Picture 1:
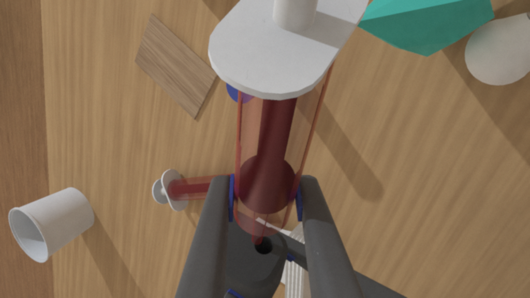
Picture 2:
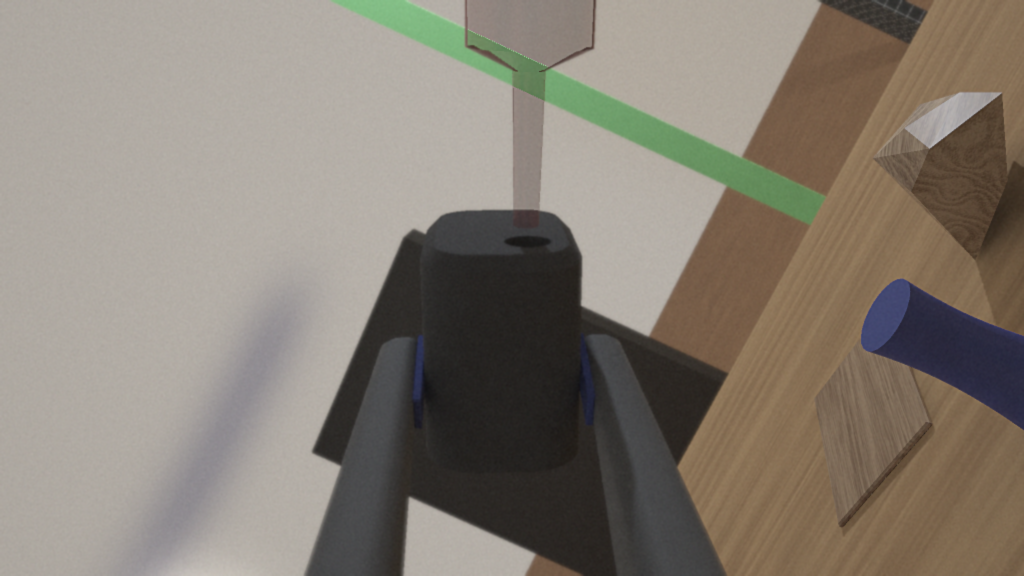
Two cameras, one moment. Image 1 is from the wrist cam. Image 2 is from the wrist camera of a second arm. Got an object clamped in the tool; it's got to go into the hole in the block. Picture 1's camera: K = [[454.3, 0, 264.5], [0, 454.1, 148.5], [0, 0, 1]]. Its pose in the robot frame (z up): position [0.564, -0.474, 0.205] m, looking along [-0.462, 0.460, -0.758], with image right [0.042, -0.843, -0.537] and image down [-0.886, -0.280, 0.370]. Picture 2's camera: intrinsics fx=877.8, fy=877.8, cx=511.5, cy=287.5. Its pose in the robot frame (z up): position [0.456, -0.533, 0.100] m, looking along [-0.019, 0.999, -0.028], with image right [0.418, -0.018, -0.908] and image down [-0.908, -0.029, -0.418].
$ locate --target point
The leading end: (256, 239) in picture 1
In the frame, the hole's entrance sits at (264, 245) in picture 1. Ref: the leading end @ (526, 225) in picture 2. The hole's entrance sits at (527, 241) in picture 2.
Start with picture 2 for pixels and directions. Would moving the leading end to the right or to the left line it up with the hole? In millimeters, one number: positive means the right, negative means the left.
+0.2

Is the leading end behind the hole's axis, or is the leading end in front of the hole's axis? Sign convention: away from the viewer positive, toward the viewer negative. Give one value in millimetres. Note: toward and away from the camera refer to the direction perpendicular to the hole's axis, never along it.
+2.9

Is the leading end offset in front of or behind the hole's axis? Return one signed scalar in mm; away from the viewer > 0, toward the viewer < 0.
+2.9

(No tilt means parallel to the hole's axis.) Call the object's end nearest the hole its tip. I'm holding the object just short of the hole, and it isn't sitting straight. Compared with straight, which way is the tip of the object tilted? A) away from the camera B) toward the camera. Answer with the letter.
A

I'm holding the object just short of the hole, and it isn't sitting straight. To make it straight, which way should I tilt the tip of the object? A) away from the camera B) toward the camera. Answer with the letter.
B
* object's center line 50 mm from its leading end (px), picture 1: (268, 166)
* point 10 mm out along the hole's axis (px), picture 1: (265, 234)
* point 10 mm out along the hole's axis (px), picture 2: (527, 170)
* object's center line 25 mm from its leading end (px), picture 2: (529, 43)
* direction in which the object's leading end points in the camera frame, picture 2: [-0.01, 0.95, 0.32]
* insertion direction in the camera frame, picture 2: [0.00, 0.96, 0.30]
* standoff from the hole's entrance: 1.6 mm
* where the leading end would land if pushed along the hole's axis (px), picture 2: (526, 236)
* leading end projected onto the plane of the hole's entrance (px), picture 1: (256, 241)

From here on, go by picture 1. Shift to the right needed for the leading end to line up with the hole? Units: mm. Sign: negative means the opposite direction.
+2.7

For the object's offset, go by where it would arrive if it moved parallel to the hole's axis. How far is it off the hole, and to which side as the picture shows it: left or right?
2.7 mm to the left
